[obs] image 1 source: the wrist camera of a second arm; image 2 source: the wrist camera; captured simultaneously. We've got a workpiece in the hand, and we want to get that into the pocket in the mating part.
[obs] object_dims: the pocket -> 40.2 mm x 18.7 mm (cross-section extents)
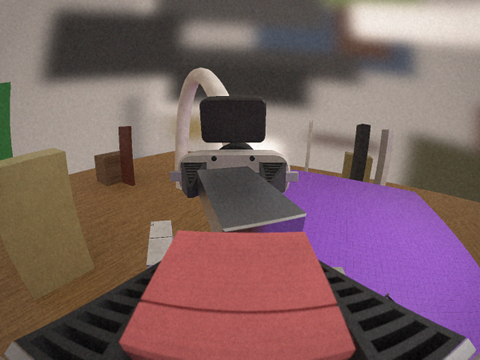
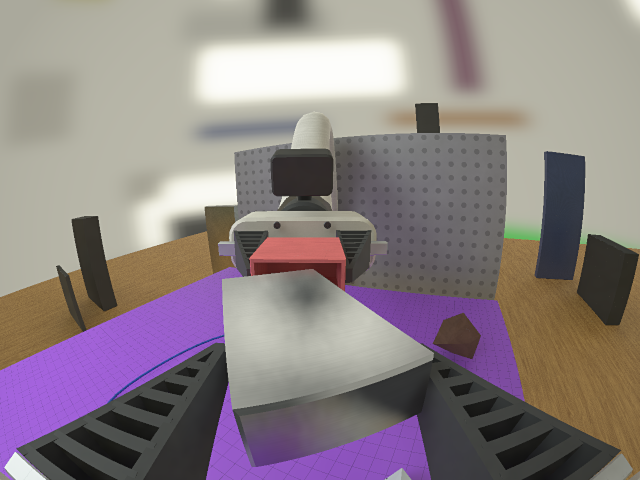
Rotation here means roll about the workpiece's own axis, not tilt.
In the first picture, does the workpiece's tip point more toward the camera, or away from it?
Toward

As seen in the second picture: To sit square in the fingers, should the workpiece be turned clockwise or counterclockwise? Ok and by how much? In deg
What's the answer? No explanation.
2 degrees clockwise
